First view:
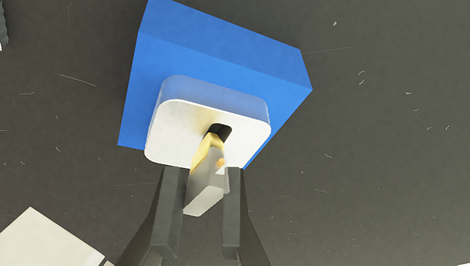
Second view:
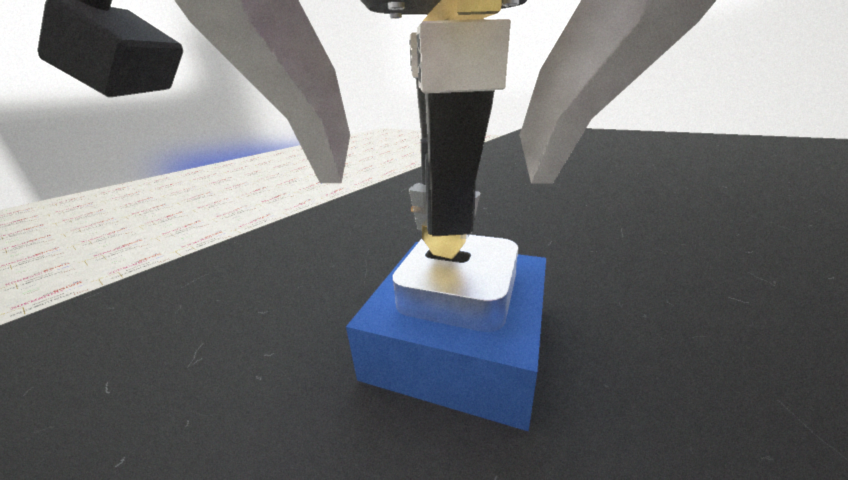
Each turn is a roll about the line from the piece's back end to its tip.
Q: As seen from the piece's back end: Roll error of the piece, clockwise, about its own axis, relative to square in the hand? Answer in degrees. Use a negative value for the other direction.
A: +30

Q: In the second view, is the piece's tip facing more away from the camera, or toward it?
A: Away

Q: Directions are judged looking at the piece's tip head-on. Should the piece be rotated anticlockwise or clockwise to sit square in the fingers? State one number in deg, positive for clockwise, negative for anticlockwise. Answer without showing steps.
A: +30

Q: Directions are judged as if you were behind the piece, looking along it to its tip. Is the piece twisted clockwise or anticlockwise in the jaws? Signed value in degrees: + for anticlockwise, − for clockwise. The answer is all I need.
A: -30

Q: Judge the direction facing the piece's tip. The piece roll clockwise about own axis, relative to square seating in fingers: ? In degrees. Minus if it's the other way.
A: -30
